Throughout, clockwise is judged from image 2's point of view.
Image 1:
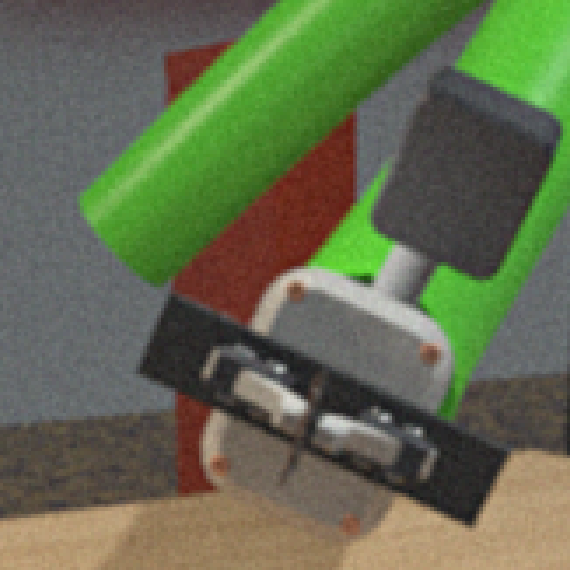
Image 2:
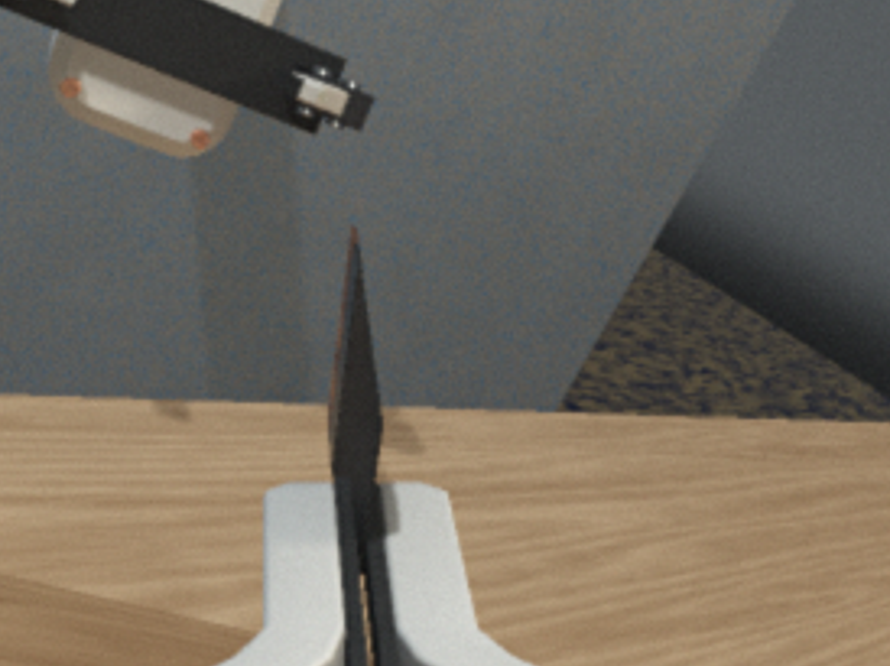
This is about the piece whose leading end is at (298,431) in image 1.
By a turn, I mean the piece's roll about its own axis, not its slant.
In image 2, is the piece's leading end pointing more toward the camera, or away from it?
Away

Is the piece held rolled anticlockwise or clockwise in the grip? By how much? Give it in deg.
Clockwise, 5.1 degrees
